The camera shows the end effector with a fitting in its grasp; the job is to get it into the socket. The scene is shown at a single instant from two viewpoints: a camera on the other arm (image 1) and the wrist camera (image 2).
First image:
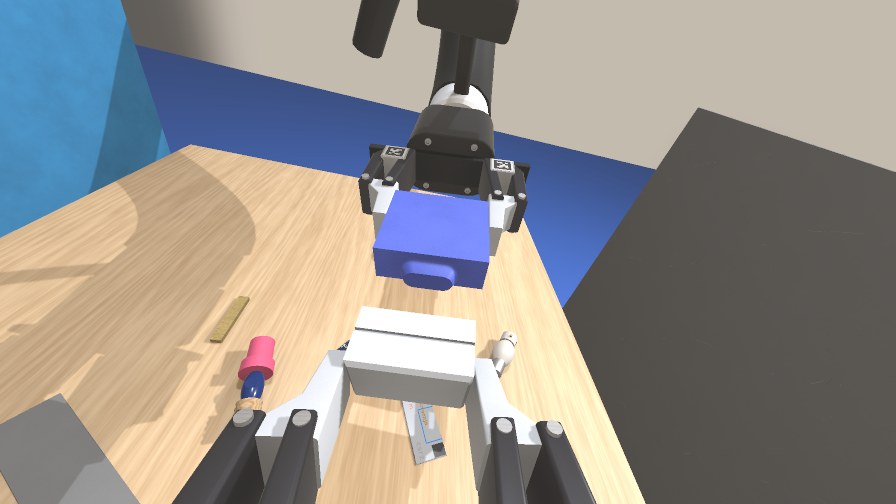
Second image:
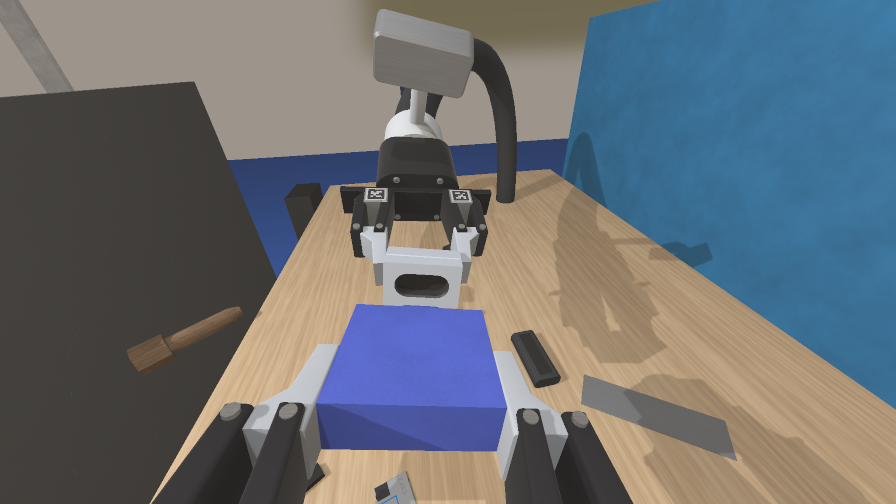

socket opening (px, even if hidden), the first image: (418, 332)
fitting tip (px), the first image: (427, 282)
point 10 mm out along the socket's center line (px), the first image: (421, 312)
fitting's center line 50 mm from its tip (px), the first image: (439, 219)
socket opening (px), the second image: (421, 286)
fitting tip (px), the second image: (419, 314)
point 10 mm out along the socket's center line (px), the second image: (421, 295)
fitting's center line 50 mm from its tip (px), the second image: (414, 400)
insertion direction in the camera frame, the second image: [-0.05, -0.41, 0.91]
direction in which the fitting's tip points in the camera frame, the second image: [-0.05, -0.41, 0.91]
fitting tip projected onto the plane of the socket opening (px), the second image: (421, 286)
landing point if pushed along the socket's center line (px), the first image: (418, 332)
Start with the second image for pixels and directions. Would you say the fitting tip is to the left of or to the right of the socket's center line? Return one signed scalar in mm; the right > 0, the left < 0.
0.0
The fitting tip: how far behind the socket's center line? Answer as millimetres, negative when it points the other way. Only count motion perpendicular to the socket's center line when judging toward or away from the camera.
0.0
